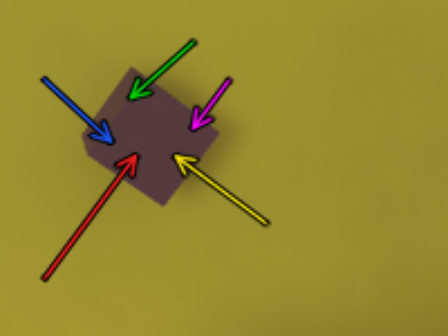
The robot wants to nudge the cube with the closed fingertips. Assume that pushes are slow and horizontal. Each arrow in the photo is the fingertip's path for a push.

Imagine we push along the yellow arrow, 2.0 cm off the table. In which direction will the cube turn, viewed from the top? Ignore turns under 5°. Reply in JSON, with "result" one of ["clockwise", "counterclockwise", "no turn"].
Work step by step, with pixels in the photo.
The push goes from (266, 223) to (176, 156).
In the photo, it goes mostly left.
The center of mass is at (147, 133).
The push's line passes through the center of mass.
Pushing left, through the center of mass, slides it with almost no turn.
Answer: {"result": "no turn"}
